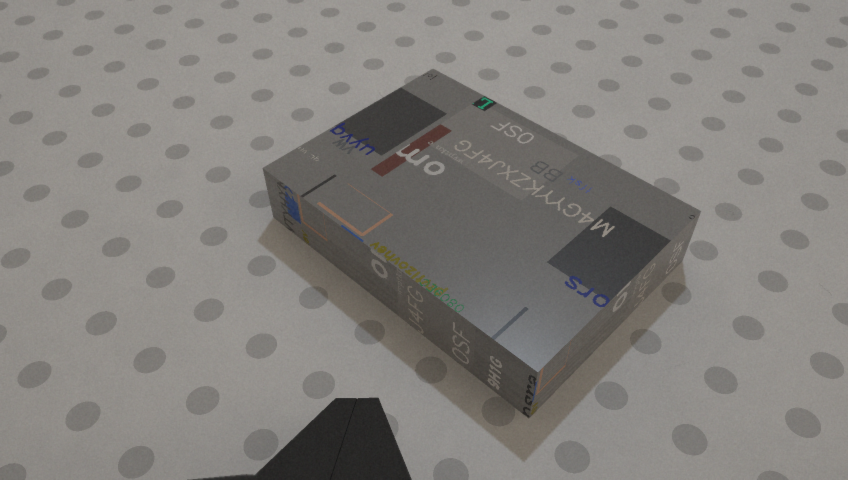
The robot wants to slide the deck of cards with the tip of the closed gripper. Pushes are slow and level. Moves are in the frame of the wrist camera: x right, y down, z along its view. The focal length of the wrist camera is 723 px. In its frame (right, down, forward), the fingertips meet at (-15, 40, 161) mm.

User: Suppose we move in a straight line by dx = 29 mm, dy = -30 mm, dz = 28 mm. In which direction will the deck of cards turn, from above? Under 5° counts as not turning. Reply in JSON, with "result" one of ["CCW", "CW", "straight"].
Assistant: {"result": "CCW"}

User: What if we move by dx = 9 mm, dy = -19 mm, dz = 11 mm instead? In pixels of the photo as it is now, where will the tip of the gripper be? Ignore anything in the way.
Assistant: (401, 329)
